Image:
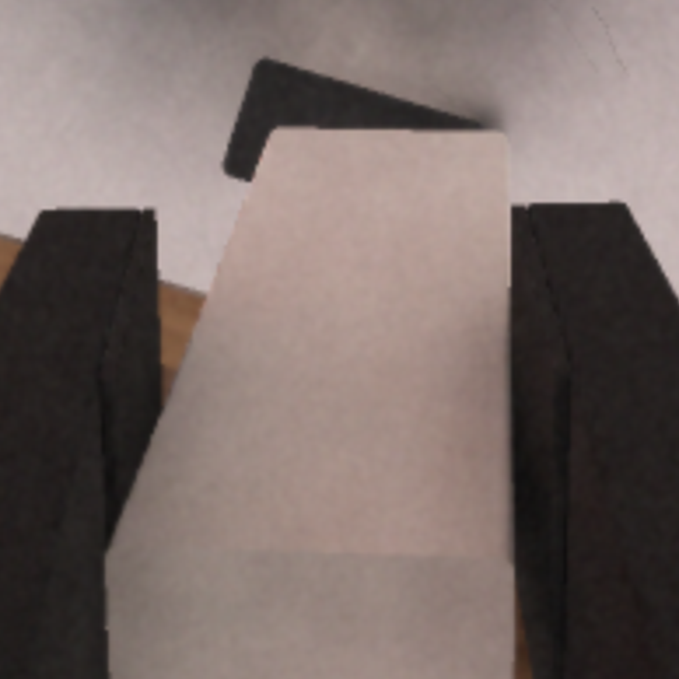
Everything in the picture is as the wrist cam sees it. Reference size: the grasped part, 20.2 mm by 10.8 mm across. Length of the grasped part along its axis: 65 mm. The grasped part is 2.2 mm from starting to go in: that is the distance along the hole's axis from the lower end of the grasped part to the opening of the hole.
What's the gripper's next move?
Swing the grasped part's back end 5° right, pivoting on its leading end. Roll it 18° clockwise, as seen from its back end. Move the grasped part 2.8 mm left and 3.1 mm to the near side. Then push it straight in.

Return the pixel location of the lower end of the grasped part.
(388, 190)

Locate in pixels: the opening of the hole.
(353, 149)

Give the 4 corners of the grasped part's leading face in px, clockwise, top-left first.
(269, 127), (508, 132), (506, 252), (271, 247)

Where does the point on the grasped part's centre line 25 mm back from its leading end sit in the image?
(367, 312)

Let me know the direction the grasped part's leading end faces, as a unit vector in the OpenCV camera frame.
[0.07, -0.23, 0.97]

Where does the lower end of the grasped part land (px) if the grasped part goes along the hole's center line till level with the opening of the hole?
(387, 181)

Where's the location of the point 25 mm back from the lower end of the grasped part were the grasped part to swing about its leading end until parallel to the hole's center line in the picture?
(399, 321)

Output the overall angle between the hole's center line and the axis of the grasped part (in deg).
6°
